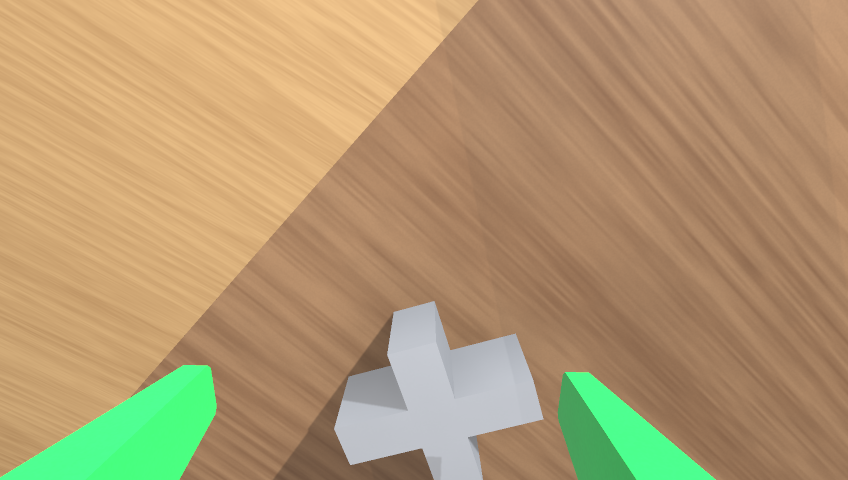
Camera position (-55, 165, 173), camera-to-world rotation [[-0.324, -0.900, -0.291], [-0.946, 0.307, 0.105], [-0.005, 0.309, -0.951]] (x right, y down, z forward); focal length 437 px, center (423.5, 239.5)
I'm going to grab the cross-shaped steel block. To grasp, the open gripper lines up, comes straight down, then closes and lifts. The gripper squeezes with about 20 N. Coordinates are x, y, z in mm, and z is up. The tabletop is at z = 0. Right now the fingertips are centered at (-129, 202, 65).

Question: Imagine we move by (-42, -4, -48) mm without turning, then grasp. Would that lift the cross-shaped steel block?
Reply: Yes

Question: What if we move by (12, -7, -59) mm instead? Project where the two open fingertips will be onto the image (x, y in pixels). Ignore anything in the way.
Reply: (281, 269) and (528, 273)

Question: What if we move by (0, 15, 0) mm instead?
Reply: (166, 402) and (509, 408)
